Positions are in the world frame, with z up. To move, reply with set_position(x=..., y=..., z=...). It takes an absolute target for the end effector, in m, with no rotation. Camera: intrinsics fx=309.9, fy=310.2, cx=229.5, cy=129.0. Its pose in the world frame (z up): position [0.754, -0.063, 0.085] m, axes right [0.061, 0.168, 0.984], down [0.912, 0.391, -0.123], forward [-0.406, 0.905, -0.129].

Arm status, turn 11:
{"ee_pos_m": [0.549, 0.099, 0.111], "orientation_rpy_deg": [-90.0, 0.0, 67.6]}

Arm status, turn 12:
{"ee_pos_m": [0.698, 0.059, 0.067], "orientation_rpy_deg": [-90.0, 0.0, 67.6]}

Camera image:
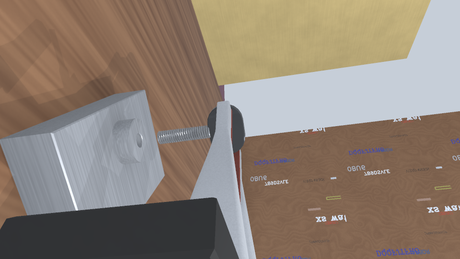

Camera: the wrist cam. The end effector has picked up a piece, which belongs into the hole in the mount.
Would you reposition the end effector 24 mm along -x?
set_position(x=0.674, y=0.059, z=0.067)

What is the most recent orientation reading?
[-90.0, 0.0, 67.6]
